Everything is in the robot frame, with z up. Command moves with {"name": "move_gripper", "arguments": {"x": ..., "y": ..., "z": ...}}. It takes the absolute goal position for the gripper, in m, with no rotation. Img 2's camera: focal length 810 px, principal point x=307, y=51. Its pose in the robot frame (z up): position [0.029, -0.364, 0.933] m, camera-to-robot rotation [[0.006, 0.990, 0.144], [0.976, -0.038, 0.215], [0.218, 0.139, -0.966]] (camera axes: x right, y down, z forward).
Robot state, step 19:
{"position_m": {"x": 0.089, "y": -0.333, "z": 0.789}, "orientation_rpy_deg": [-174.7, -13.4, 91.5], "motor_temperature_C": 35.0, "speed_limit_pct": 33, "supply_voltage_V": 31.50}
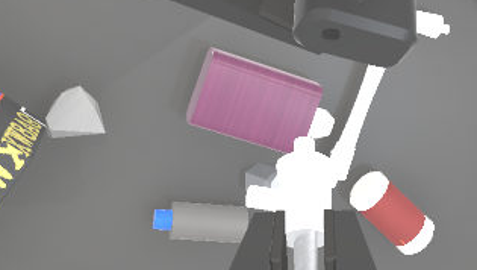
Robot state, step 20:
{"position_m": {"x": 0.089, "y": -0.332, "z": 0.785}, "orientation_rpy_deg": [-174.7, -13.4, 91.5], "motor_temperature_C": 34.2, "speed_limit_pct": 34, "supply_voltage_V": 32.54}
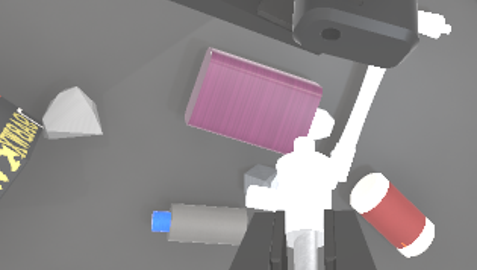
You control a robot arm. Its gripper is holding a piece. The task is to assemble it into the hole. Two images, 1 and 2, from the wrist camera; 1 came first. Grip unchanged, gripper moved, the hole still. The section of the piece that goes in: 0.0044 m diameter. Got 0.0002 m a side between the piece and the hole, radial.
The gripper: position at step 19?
{"x": 0.089, "y": -0.333, "z": 0.789}
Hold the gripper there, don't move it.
{"name": "move_gripper", "arguments": {"x": 0.089, "y": -0.332, "z": 0.785}}
